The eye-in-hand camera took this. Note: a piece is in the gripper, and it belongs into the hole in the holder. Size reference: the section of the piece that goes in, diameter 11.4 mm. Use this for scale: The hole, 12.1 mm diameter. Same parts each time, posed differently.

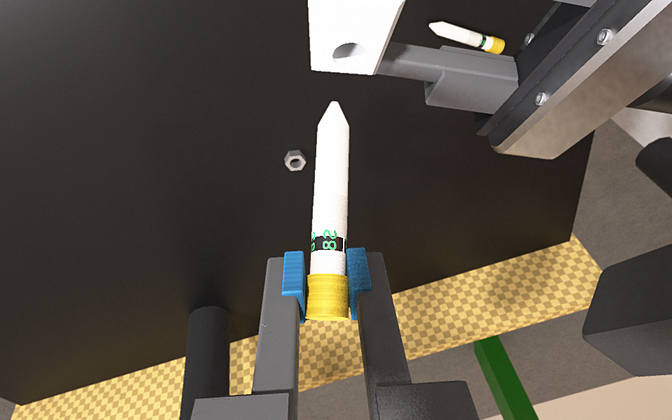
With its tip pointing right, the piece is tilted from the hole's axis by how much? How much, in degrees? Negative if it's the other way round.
+5
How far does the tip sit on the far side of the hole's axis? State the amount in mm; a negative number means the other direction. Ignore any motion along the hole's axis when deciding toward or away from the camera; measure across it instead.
+11.7
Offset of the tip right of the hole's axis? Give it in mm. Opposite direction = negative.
-6.8
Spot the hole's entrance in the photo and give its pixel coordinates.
[349, 55]
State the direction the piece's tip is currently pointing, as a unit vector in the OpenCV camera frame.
[0.03, -0.94, 0.35]

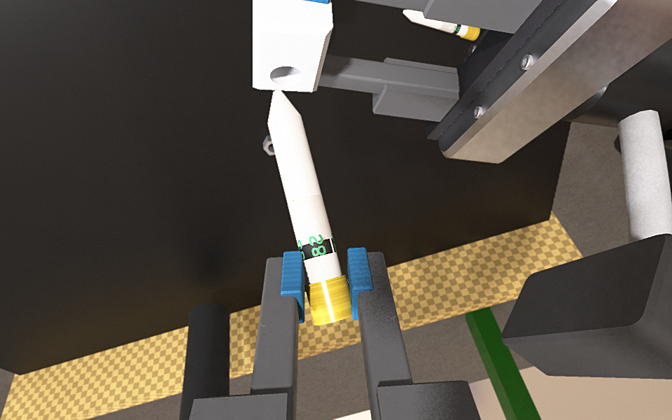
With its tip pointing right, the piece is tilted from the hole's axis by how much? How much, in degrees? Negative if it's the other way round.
-12
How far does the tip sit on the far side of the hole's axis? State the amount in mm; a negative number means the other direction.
-9.0
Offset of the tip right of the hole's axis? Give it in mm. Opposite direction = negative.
-3.3
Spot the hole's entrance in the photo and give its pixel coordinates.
[286, 76]
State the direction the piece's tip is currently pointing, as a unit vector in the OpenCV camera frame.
[-0.25, -0.96, 0.13]

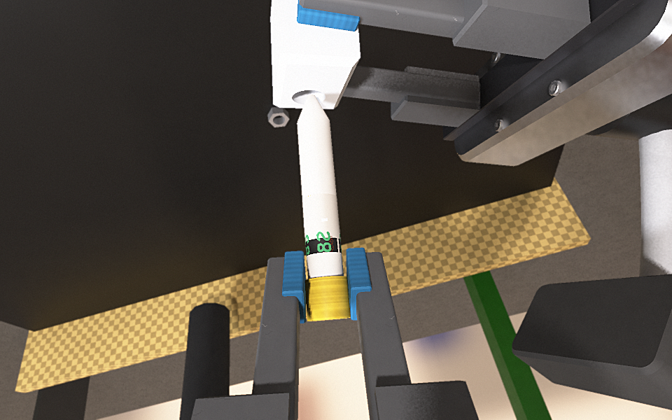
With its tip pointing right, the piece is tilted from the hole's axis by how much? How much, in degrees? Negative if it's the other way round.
-2
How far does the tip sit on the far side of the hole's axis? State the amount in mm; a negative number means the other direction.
-1.4
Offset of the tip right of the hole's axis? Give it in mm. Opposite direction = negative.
+1.0
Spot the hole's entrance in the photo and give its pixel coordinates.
[308, 97]
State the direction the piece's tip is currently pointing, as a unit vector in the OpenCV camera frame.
[-0.09, -0.96, 0.26]

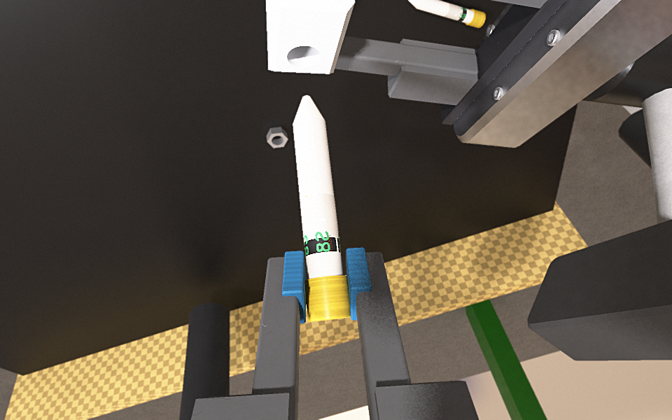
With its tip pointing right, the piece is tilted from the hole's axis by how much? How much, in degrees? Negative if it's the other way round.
-2
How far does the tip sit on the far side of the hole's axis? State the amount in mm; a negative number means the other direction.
+5.0
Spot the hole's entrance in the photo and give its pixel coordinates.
[304, 57]
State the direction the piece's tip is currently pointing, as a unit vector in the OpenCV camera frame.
[-0.11, -0.96, 0.27]

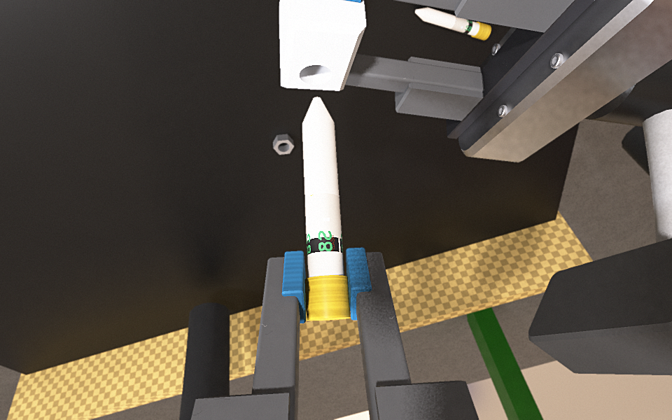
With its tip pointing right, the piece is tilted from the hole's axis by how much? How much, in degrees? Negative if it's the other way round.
0
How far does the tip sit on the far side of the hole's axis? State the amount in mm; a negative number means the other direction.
0.0
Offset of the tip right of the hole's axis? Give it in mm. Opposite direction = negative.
0.0
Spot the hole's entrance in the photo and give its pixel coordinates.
[315, 75]
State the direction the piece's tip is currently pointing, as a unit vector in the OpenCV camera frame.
[-0.06, -0.95, 0.29]
